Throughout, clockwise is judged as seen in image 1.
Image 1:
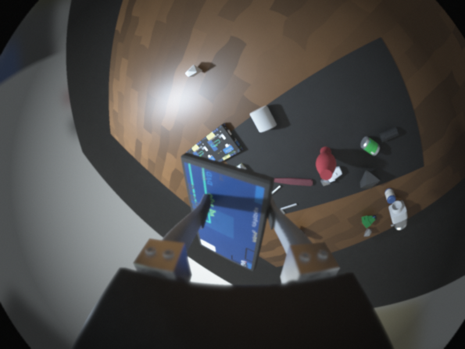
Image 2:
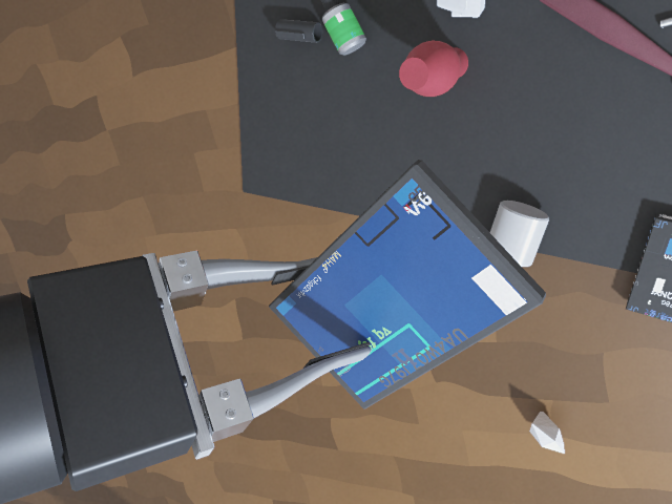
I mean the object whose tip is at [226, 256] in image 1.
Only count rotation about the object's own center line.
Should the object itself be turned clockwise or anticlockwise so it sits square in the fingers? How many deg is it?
28° anticlockwise
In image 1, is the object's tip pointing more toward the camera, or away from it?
away
